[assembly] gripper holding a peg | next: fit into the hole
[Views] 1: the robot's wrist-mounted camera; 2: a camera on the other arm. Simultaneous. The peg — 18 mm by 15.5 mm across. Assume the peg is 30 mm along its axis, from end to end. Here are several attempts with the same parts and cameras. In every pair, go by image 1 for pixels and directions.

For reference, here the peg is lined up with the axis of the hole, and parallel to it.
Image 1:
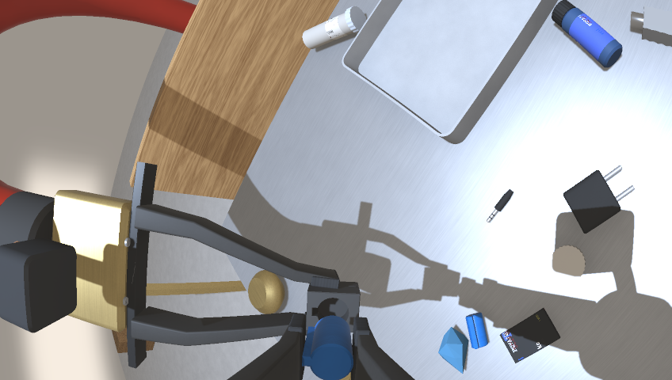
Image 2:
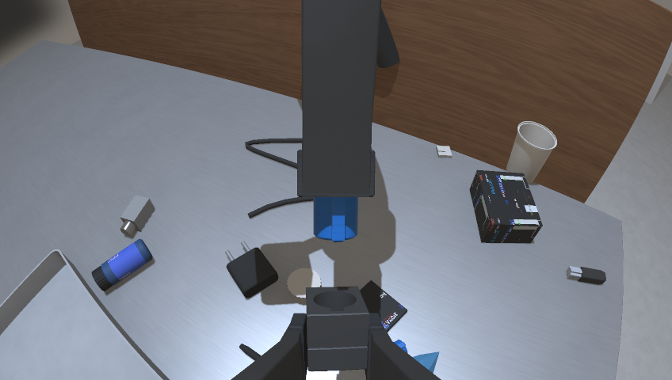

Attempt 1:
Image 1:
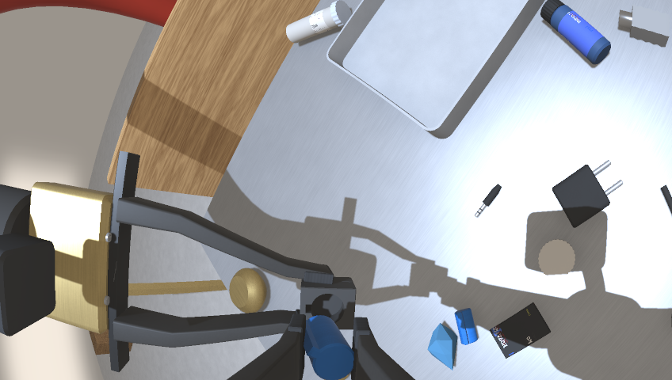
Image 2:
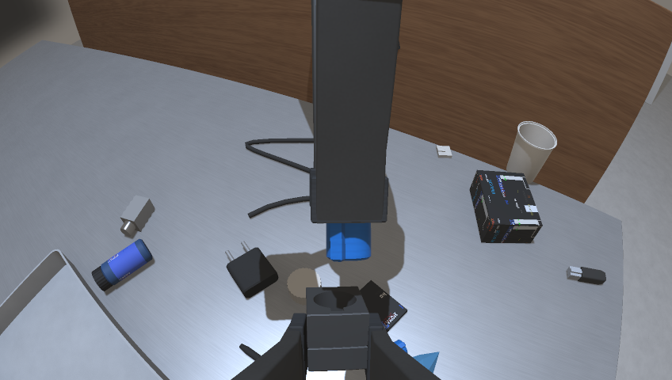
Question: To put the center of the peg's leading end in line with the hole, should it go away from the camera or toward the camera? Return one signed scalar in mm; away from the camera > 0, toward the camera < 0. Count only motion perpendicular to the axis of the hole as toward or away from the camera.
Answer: -3.6
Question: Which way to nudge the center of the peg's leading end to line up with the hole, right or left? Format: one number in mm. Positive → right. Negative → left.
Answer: 4.8
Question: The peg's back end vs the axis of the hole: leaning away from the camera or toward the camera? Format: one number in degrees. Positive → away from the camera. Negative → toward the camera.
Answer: 1
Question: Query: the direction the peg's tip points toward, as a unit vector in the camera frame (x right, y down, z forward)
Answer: [-0.23, 0.00, 0.97]
